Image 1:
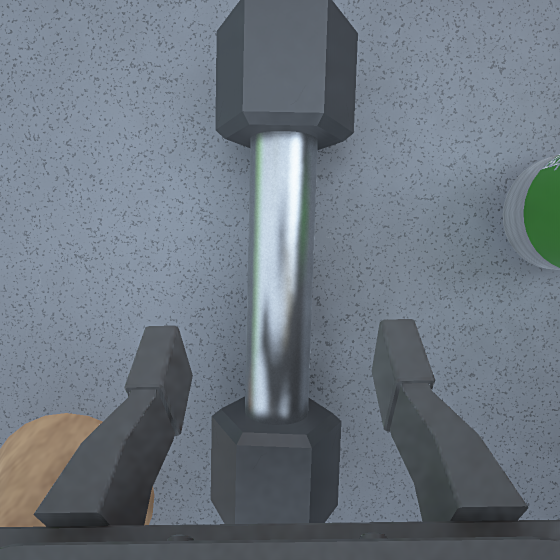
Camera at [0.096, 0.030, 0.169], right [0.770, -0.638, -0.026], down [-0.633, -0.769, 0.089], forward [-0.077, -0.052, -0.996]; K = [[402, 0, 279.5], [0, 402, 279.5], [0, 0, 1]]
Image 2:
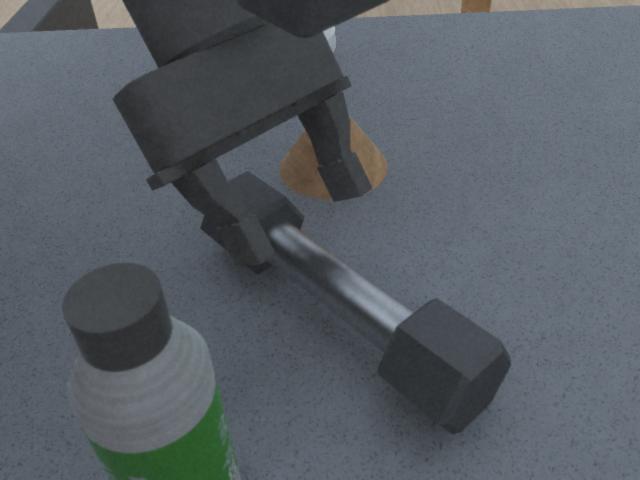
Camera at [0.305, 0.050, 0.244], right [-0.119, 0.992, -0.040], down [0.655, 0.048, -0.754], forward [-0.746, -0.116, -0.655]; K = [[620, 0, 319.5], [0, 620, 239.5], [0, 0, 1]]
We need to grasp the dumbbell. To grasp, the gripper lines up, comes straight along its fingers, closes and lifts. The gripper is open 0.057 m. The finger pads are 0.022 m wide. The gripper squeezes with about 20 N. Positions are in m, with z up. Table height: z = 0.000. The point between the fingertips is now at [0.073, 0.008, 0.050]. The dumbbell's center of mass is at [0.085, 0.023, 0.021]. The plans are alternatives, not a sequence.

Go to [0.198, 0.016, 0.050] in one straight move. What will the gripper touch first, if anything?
The bottle

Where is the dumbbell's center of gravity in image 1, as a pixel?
[280, 279]

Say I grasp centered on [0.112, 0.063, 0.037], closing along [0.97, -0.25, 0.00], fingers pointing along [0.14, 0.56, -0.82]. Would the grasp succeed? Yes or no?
No

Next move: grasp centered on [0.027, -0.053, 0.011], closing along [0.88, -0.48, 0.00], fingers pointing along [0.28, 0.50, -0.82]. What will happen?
It slips out as the fingers close.

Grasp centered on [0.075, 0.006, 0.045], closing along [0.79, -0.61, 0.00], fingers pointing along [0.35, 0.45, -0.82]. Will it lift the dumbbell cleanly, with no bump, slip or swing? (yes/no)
no
